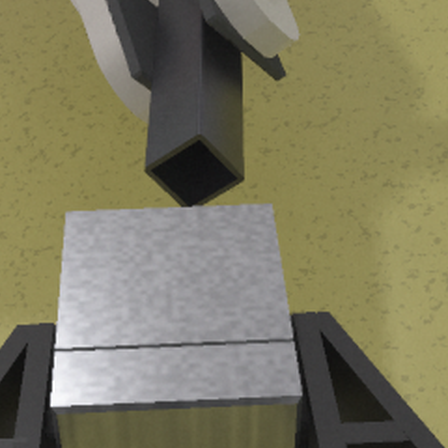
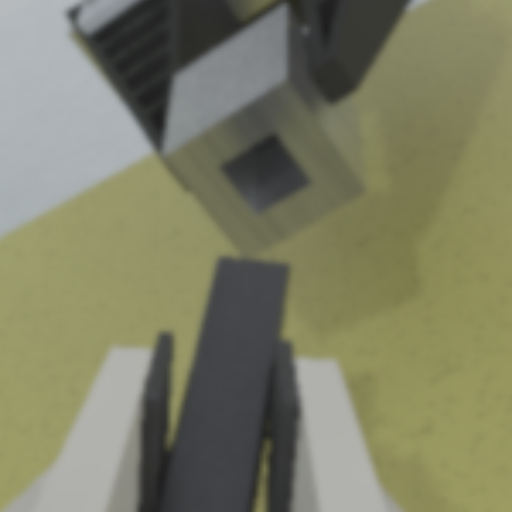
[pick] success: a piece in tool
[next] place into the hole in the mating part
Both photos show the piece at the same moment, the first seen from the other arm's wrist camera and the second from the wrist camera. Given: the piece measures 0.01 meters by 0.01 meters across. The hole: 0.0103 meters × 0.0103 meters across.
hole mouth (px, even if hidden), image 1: x=172, y=284
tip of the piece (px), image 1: x=194, y=174
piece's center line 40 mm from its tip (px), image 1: x=199, y=15
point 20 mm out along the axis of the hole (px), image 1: x=168, y=182
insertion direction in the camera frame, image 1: [0.05, 0.64, -0.76]
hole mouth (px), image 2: x=265, y=175
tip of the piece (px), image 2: x=251, y=290
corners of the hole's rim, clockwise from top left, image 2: x=217, y=166, x=275, y=131, x=312, y=183, x=256, y=216
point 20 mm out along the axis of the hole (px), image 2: x=264, y=247
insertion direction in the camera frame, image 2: [0.05, -0.63, 0.78]
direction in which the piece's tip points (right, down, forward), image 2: [0.14, -0.61, 0.78]
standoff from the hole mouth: 24.8 mm
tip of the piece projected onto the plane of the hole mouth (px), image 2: x=254, y=197
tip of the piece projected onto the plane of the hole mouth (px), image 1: x=203, y=298
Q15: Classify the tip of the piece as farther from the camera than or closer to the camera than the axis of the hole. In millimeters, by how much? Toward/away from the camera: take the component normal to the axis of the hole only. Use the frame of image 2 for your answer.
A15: farther, 3.9 mm
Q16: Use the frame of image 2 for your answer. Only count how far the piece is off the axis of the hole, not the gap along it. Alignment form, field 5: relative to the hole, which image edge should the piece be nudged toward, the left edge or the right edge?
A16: Right edge
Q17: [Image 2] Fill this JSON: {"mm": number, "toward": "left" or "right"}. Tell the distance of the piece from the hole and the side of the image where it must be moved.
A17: {"mm": 1.6, "toward": "right"}
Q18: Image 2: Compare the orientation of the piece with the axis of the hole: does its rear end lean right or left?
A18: left
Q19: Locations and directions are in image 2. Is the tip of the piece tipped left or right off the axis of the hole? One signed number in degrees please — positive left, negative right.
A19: -5
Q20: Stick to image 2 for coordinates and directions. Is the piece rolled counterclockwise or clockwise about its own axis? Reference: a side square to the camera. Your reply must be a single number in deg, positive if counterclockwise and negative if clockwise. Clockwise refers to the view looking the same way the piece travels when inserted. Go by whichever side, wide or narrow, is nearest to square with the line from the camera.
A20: 6
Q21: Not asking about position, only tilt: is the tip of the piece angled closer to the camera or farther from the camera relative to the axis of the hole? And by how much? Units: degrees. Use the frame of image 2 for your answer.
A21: farther, 1°
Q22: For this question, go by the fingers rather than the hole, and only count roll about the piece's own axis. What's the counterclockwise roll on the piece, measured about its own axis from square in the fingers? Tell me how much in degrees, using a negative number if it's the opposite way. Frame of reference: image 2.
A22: 0
